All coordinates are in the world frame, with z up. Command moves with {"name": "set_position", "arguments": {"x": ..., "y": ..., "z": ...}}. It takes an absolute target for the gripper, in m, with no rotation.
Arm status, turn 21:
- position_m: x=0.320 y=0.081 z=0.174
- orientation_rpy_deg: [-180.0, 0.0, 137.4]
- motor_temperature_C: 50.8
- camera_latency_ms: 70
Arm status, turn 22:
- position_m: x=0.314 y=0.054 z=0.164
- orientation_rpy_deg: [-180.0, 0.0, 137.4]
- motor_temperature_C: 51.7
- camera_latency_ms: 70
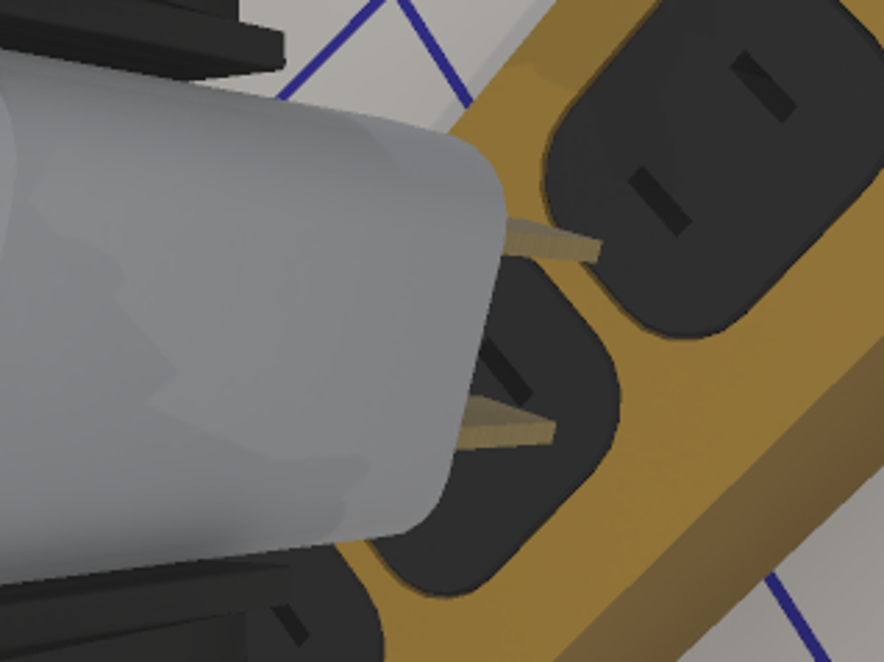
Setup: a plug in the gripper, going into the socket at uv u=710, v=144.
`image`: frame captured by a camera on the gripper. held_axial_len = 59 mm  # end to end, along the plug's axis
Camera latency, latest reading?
70 ms
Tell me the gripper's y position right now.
0.054
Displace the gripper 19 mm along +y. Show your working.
Now at x=0.314 y=0.054 z=0.164
Move by x=0.000 y=0.019 z=0.000
x: 0.314 + 0.000 = 0.314
y: 0.054 + 0.019 = 0.073
z: 0.164 + 0.000 = 0.164
=> {"name": "set_position", "arguments": {"x": 0.314, "y": 0.073, "z": 0.164}}
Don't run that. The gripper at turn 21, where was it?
x=0.320 y=0.081 z=0.174
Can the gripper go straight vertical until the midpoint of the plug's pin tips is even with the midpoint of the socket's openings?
{"name": "set_position", "arguments": {"x": 0.314, "y": 0.054, "z": 0.134}}
